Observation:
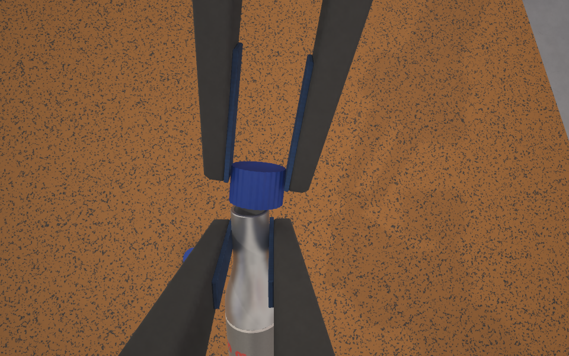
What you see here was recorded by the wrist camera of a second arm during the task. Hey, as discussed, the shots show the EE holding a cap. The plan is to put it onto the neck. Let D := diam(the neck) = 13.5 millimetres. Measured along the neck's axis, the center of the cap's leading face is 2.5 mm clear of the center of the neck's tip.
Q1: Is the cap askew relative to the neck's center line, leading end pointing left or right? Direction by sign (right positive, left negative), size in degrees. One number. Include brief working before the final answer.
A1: Leading end at x=256, y=201
10 mm back along its center line: x=258, y=173
If it were straight, that would be at x=255, y=174
The difference has a component of 3.2 px right
At about 2.95 px/mm, that's 3.2 / 2.95 = 1.1 mm
Its back end leans asin(1.1 / 10) = 6° that way, so its leading end points left
Final answer: -6
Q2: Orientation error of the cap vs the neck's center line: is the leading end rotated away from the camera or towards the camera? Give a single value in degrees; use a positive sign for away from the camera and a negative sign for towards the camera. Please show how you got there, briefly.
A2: Leading end at x=256, y=201
10 mm back along its center line: x=258, y=173
If it were straight, that would be at x=255, y=174
The difference has a component of 1.4 px away from the camera
At about 1.01 px/mm, that's 1.4 / 1.01 = 1.4 mm
Its back end leans asin(1.4 / 10) = 8° that way, so its leading end points towards the camera
Final answer: -8
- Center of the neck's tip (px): x=249, y=208
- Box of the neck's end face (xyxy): [230, 200, 268, 217]
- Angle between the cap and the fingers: 21 degrees
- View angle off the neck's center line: 64 degrees
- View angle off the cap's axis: 73 degrees
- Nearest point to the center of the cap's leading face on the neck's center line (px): x=249, y=201
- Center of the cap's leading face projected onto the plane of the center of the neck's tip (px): x=256, y=208
